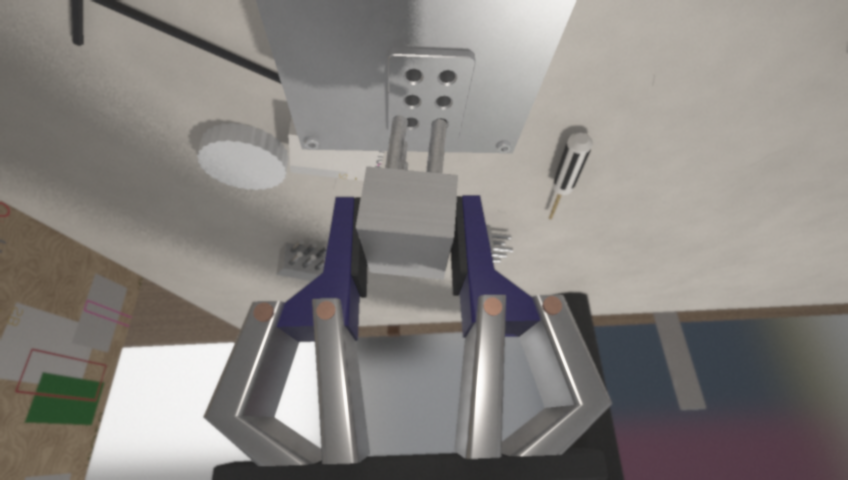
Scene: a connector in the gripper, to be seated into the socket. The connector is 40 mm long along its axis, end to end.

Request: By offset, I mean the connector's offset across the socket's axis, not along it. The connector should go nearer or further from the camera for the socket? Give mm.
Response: Further, 9 mm.

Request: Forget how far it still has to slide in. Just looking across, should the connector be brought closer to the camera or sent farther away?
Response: farther away

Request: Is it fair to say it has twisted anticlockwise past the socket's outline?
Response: Yes

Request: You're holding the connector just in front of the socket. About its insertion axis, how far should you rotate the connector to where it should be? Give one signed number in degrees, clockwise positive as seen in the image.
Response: +2°

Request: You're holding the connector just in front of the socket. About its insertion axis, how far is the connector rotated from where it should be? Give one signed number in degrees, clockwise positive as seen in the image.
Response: -2°

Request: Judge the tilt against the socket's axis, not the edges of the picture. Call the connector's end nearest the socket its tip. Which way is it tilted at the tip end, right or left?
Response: right

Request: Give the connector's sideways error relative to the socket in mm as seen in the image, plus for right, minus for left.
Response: -4 mm

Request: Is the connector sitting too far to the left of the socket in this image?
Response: Yes

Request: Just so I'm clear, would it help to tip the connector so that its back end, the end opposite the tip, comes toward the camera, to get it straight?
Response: Yes

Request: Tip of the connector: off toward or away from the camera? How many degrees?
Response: Toward, 4°
